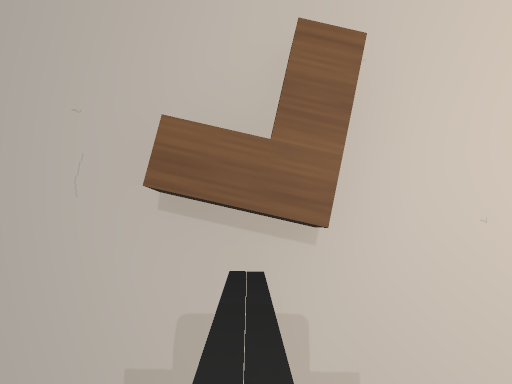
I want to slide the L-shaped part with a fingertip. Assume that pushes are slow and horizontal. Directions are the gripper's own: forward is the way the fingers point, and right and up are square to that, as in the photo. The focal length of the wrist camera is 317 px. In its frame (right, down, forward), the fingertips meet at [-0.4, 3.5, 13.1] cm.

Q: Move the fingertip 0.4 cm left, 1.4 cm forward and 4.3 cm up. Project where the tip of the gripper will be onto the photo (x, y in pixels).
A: [239, 168]

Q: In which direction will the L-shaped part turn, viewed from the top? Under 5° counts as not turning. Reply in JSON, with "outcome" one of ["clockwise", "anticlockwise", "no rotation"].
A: {"outcome": "clockwise"}

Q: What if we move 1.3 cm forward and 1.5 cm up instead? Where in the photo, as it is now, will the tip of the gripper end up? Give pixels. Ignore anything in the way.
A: [247, 232]
